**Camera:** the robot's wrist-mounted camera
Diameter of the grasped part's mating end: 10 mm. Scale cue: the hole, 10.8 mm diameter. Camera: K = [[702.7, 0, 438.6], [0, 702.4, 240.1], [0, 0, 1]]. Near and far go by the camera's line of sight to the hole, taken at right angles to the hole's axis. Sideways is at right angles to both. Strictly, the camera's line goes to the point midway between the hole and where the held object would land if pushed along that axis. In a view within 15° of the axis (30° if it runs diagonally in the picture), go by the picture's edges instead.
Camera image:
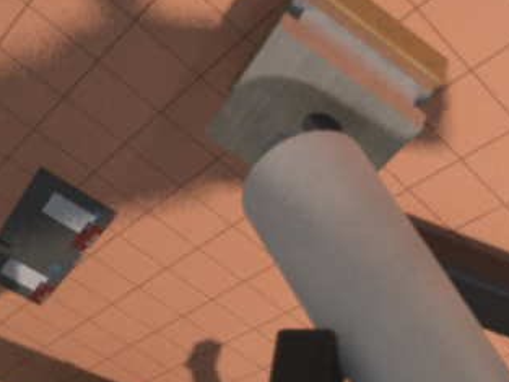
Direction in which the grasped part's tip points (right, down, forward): [-0.51, -0.68, 0.53]
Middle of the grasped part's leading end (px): [280, 145]
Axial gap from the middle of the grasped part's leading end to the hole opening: 9.9 mm
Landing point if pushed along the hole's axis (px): [292, 121]
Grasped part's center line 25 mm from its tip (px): [323, 212]
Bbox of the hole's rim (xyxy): [302, 112, 342, 146]
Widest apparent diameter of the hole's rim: 43 px
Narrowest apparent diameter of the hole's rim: 31 px
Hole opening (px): [322, 129]
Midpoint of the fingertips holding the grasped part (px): [439, 354]

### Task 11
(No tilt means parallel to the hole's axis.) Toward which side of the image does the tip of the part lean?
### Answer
Left
